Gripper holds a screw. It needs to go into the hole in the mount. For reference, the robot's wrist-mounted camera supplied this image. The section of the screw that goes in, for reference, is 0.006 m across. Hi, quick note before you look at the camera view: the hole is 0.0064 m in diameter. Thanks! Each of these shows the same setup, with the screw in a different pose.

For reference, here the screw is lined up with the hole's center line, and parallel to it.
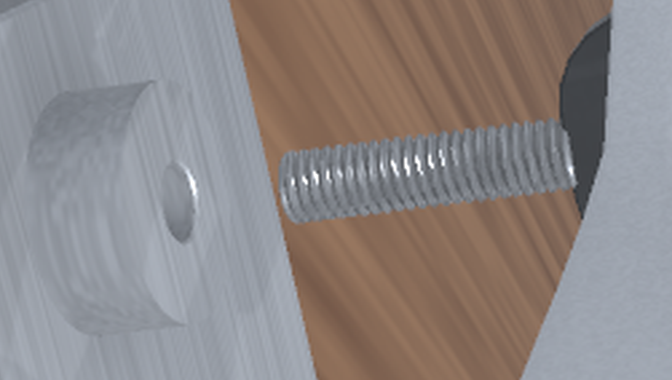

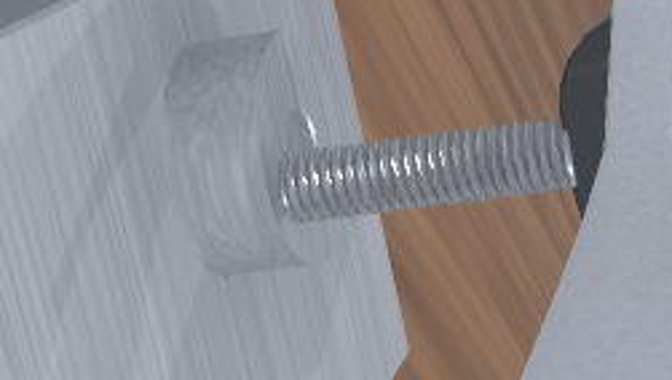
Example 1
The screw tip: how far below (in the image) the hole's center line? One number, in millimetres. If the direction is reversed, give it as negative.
3.2
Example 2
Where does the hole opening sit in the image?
(303, 147)
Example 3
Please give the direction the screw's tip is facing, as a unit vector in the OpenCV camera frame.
[-0.98, 0.12, 0.13]

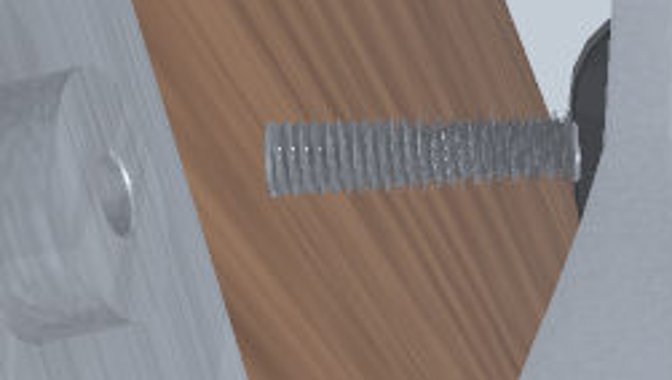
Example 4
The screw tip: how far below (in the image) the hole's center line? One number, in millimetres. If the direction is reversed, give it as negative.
-0.1
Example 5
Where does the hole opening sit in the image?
(116, 194)
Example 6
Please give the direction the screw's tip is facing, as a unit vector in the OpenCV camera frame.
[-0.99, 0.04, -0.11]

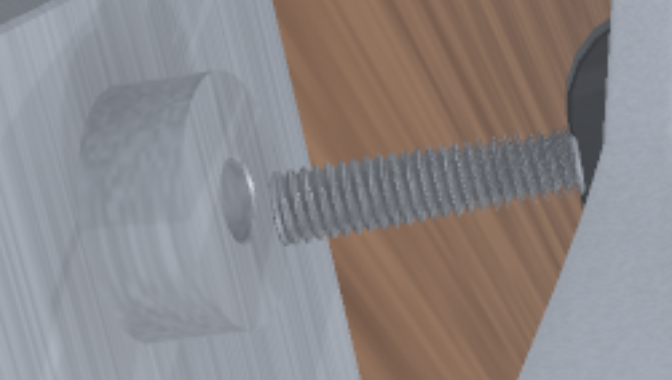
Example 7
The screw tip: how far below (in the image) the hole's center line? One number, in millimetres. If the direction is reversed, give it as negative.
1.1
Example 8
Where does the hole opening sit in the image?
(239, 199)
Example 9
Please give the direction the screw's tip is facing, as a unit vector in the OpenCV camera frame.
[-0.98, 0.17, -0.07]

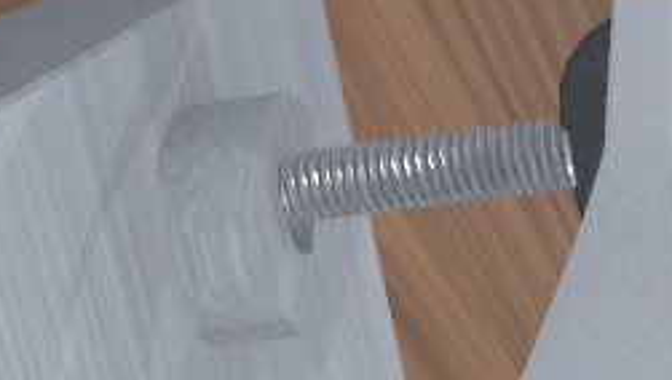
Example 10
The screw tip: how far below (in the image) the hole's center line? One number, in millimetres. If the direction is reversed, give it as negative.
-2.1
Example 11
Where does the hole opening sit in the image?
(301, 213)
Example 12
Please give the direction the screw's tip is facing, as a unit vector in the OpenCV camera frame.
[-0.98, 0.12, 0.13]

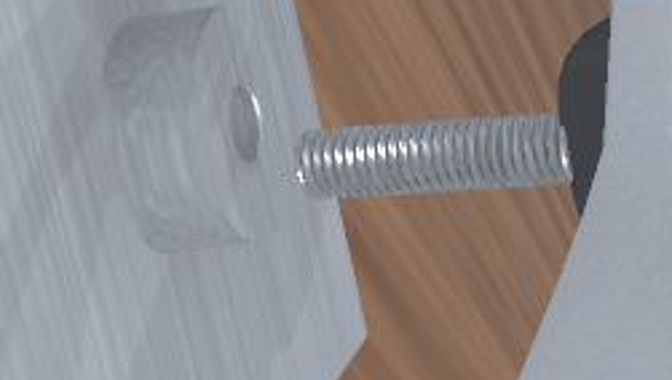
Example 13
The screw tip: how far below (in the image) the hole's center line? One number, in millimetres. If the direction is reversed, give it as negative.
4.0
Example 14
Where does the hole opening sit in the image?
(246, 123)
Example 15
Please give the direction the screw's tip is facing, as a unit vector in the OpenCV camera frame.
[-0.96, 0.06, 0.28]

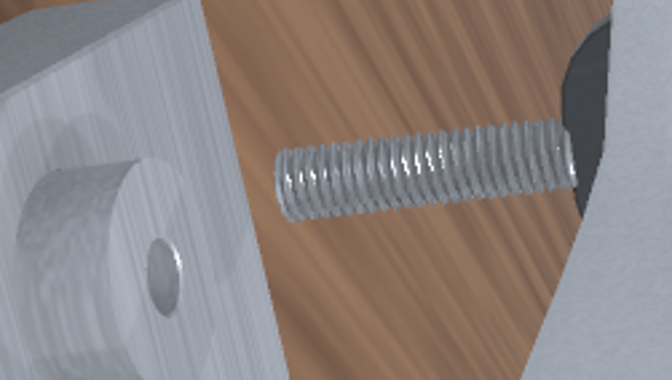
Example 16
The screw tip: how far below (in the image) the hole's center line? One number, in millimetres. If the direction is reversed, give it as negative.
-6.1
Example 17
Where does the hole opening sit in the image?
(165, 276)
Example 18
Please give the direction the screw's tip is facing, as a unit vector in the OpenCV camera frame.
[-0.99, 0.12, 0.08]

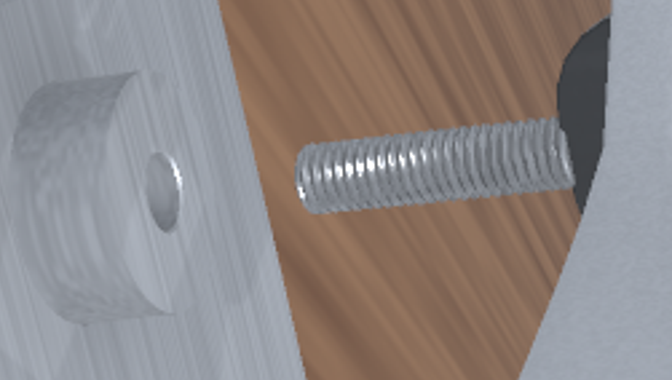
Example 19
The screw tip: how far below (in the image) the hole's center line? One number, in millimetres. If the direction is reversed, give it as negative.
0.5
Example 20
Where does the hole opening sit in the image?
(164, 191)
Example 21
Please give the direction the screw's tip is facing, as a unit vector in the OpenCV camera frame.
[-0.96, 0.10, 0.27]
